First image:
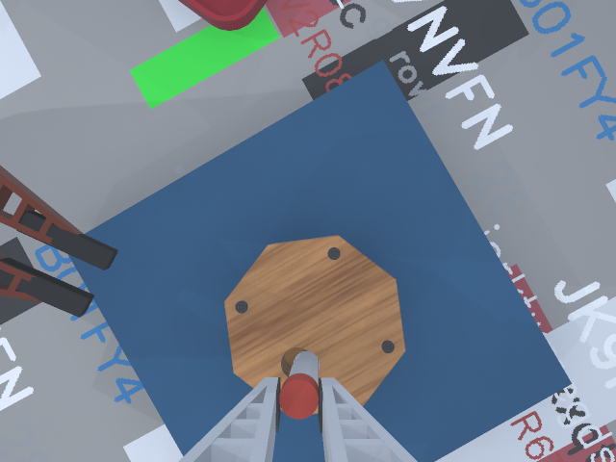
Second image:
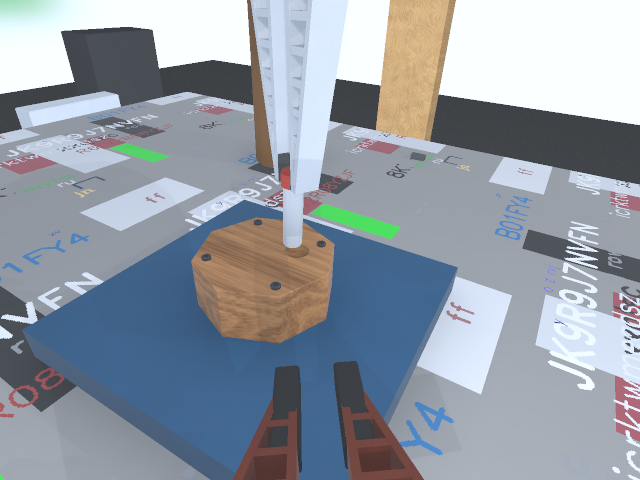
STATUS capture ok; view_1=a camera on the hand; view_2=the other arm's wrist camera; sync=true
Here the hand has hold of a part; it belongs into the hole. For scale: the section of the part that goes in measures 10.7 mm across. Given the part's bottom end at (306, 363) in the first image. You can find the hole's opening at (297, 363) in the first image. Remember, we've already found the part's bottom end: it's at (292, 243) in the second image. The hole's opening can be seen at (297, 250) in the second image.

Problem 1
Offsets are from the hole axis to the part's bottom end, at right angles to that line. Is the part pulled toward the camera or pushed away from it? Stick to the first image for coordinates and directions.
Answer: pulled
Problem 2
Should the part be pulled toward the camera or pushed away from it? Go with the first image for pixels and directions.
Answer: pushed
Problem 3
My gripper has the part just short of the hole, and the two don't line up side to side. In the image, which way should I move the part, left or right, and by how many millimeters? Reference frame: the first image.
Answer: Left, 3.8 mm
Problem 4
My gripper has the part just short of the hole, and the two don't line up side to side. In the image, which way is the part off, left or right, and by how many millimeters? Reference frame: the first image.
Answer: Right, 3.8 mm
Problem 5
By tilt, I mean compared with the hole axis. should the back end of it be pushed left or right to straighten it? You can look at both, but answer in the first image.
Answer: right
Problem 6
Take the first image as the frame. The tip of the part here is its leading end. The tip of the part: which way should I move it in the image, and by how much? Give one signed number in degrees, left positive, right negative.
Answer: 2°
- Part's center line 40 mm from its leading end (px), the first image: (299, 396)
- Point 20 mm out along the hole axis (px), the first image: (295, 378)
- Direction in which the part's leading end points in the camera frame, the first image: [0.06, 0.00, 1.00]
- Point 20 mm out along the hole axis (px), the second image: (297, 219)
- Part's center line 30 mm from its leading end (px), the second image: (293, 194)
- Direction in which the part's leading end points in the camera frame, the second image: [-0.05, 0.83, 0.56]
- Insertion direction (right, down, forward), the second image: [-0.03, 0.85, 0.53]
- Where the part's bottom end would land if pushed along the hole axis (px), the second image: (292, 247)
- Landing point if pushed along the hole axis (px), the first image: (306, 361)
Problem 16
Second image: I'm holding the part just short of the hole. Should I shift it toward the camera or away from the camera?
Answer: I should shift it toward the camera.
